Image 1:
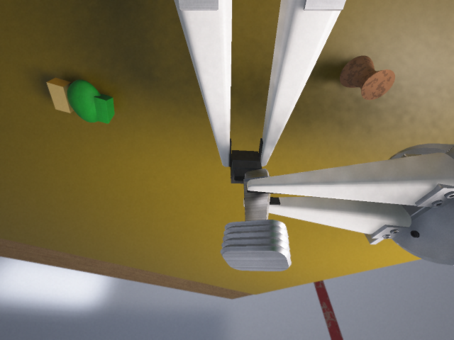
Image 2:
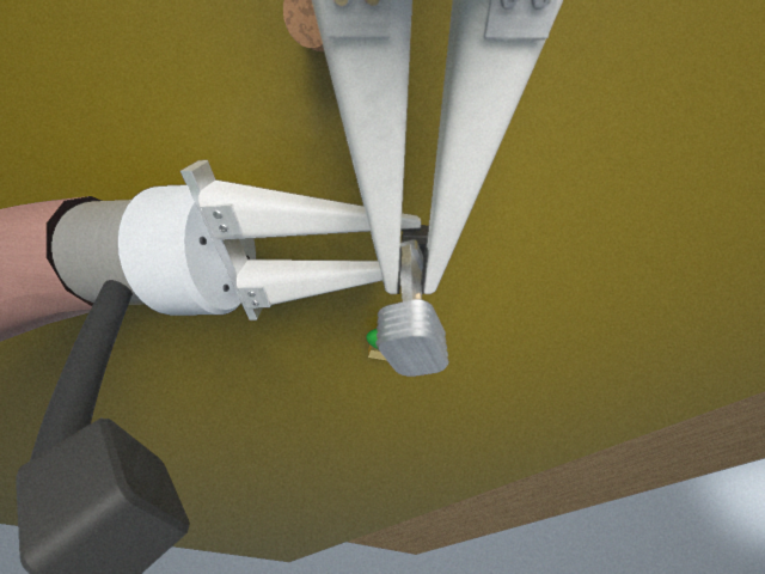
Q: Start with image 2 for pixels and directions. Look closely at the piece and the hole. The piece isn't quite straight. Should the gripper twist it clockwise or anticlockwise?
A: clockwise
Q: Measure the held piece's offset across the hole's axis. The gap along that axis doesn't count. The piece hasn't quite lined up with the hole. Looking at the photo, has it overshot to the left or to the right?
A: It has overshot to the left.
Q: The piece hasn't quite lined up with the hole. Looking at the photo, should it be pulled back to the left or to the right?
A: It should be pulled back to the right.
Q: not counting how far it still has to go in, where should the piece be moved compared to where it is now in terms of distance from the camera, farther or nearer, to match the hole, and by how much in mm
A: farther, 9 mm
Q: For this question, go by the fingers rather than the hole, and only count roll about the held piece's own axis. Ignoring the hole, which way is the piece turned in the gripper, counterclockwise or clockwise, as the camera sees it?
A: It's turned counterclockwise in the gripper.
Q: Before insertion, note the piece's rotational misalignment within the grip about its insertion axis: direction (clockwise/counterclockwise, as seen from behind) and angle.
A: Counterclockwise, 24°
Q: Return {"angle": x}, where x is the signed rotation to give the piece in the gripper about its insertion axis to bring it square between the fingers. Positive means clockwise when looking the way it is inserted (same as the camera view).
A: {"angle": 24}
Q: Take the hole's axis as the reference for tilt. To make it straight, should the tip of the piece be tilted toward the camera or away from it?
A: The tip should be tilted 9° away from the camera.
